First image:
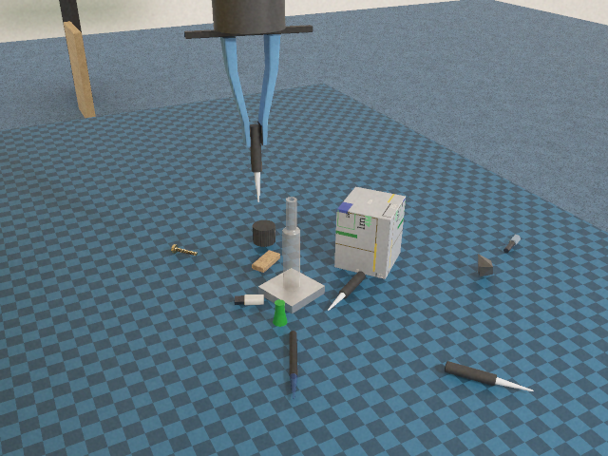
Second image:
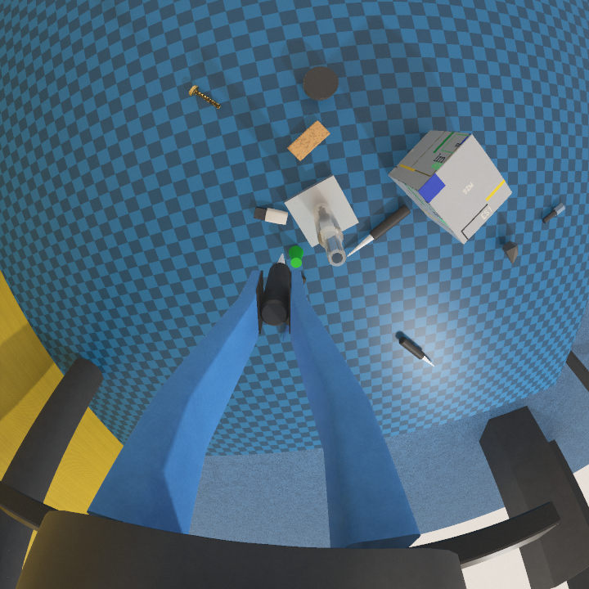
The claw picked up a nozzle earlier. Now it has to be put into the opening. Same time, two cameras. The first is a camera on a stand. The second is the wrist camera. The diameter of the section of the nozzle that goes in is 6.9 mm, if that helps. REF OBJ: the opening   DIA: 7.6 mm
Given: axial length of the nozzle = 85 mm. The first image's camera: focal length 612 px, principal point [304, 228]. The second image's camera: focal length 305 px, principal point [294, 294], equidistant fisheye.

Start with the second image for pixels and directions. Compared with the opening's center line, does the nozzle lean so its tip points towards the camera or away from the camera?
away
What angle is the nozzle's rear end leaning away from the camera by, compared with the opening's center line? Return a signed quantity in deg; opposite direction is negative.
-7
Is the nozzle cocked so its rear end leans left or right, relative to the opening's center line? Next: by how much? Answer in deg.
1° right
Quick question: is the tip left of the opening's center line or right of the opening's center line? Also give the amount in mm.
35.6 mm left
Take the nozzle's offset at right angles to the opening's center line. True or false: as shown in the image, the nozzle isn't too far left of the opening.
False
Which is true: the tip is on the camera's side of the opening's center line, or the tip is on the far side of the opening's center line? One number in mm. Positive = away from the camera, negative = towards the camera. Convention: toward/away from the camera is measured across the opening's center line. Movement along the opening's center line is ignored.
-7.0
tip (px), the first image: [258, 201]
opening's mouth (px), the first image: [291, 199]
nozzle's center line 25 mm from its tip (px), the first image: [257, 180]
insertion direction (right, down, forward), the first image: [-0.01, 0.87, 0.49]
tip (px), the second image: [282, 254]
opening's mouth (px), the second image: [337, 258]
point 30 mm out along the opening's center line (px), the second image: [343, 279]
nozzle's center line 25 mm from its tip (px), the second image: [280, 266]
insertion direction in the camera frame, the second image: [0.00, -0.51, 0.86]
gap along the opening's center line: 0.2 mm
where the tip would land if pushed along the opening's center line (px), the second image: [282, 254]
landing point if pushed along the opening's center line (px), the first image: [258, 202]
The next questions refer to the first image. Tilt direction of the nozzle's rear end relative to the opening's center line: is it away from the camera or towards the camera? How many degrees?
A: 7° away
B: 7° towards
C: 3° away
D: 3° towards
A
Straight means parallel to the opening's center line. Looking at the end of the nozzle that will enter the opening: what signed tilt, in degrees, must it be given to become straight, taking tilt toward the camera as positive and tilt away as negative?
-7°
